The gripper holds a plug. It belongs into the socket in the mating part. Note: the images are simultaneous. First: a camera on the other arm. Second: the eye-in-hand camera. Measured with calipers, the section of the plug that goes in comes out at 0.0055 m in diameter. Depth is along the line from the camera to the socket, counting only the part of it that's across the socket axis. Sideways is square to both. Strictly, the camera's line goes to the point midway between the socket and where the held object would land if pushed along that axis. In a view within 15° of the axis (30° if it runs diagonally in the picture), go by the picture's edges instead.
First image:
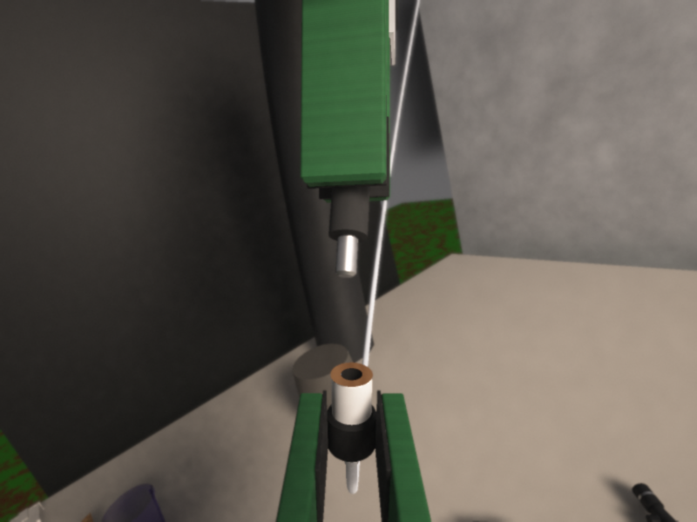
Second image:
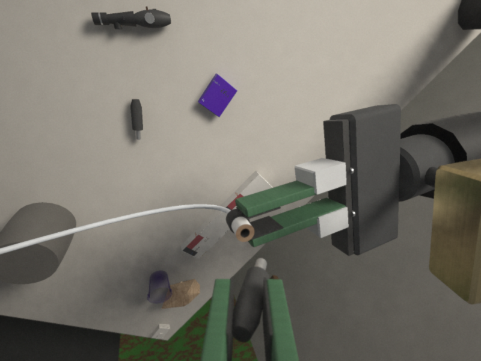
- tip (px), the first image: [345, 276]
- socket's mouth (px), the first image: [351, 374]
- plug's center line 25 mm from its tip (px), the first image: [350, 189]
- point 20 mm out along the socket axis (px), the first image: [351, 308]
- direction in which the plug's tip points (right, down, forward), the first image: [-0.06, 0.96, -0.27]
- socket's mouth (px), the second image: [245, 233]
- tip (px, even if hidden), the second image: [261, 261]
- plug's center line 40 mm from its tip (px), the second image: [241, 331]
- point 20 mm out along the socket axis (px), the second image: [255, 249]
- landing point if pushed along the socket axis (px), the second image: [245, 235]
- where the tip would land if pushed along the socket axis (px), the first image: [345, 373]

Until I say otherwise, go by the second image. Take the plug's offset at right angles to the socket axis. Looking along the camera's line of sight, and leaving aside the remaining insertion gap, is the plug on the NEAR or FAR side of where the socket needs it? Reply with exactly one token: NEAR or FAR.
FAR

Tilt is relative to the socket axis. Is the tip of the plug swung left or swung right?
It's swung right.

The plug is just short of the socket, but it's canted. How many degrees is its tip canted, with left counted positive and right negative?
-27°

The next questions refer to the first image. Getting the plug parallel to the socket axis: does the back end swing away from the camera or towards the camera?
towards

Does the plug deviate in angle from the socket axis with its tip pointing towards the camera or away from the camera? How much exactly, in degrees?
towards, 30 deg
